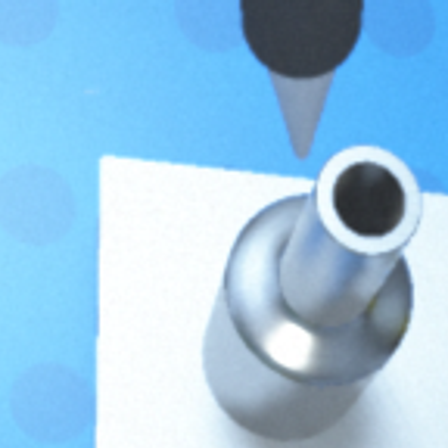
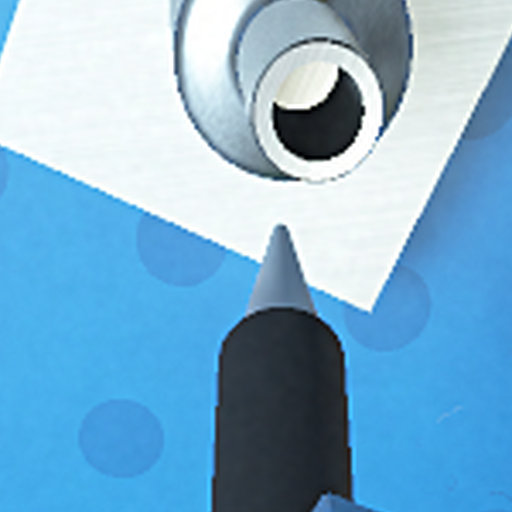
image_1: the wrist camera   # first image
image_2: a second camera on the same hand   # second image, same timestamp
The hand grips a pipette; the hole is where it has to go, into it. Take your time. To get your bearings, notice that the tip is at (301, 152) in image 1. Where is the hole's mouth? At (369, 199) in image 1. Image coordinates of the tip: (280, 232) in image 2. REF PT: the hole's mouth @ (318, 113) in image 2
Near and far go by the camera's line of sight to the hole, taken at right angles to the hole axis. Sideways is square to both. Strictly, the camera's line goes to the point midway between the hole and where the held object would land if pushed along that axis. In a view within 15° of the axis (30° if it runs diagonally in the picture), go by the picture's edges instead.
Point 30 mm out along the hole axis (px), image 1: (430, 85)
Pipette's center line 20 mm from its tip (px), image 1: (301, 67)
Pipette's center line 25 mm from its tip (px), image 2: (281, 342)
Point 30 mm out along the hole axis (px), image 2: (347, 180)
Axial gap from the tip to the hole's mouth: 11 mm
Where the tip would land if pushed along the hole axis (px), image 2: (273, 206)
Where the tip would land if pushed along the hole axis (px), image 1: (287, 189)
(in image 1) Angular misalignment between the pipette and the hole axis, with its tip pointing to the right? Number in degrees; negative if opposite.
10
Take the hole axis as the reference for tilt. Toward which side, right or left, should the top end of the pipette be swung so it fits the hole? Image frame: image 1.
right
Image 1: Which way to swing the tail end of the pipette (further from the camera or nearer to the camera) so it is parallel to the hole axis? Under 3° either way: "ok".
Further
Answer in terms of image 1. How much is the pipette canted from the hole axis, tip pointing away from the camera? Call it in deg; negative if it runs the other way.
5
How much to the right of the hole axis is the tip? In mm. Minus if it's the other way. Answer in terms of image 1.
-11
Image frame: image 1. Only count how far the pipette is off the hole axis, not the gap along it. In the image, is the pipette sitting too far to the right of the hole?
No
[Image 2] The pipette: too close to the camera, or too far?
Too far
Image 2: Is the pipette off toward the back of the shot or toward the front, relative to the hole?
Toward the back
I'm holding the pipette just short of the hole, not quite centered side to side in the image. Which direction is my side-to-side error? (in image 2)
Leftward.
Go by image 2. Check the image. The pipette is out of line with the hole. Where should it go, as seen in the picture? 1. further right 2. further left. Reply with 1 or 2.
1
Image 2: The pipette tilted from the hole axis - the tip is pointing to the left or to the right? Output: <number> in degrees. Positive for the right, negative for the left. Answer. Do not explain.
8
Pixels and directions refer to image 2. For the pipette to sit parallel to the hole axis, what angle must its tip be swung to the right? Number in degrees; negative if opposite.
-8
